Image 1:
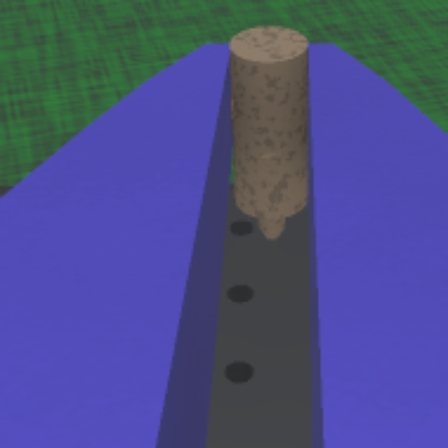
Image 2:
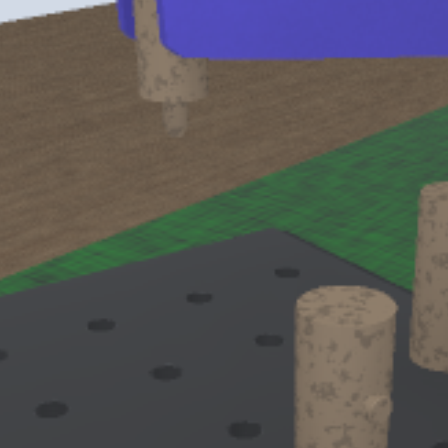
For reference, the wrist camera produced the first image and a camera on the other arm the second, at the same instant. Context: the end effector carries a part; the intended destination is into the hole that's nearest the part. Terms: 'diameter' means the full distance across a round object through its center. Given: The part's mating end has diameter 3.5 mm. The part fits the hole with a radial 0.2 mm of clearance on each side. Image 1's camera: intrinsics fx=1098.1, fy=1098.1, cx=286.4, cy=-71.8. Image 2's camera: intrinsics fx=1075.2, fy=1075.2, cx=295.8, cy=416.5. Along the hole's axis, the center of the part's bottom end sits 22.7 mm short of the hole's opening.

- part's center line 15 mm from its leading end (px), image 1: (270, 136)
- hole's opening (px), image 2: (199, 297)
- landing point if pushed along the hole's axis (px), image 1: (272, 371)
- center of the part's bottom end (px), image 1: (272, 235)
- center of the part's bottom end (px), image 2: (176, 136)
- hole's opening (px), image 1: (239, 371)
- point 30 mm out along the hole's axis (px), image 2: (192, 89)
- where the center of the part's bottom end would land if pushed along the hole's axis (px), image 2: (182, 286)
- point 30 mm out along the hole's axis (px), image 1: (235, 188)
